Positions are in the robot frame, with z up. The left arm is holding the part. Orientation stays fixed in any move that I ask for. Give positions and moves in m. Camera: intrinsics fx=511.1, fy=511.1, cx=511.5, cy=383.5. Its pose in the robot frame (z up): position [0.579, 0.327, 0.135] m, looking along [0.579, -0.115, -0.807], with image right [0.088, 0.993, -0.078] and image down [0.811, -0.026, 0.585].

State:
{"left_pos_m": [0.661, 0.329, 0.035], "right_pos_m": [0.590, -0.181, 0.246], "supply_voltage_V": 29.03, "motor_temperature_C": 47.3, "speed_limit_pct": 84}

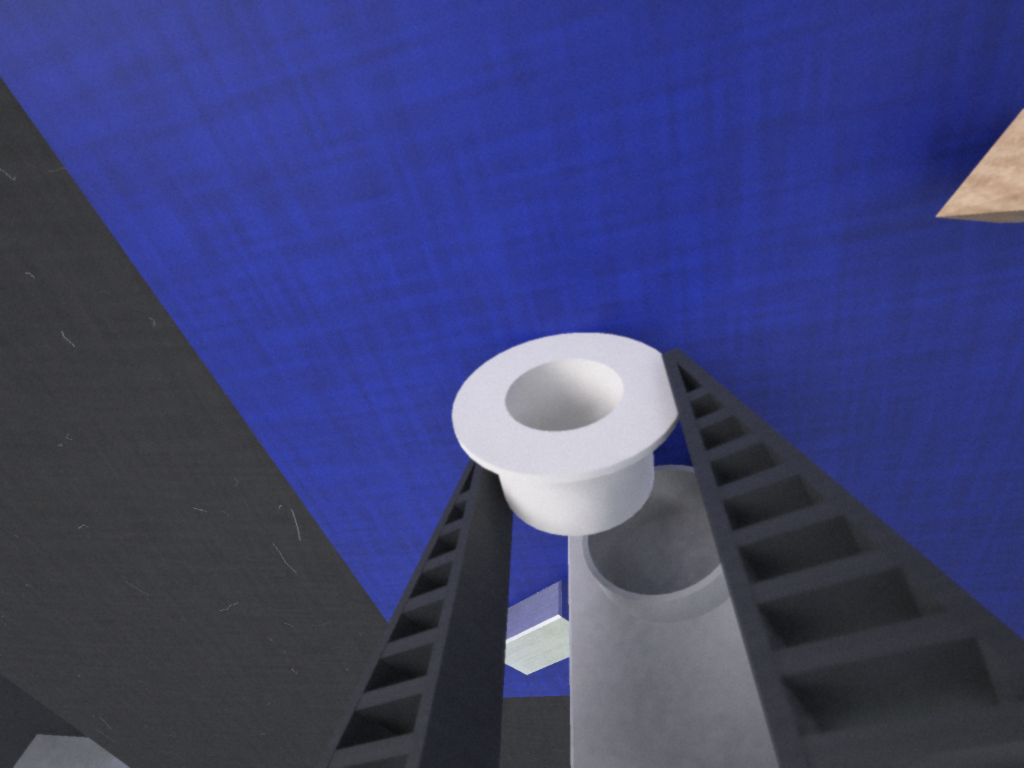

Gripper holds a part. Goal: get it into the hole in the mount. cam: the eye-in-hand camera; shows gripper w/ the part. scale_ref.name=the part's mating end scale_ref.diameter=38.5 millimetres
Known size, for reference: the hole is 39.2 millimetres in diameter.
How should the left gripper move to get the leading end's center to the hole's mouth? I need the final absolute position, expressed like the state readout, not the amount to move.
[0.677, 0.350, 0.038]
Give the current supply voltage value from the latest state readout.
29.03 V
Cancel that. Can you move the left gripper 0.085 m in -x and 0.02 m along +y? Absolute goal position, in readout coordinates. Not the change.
[0.576, 0.349, 0.035]
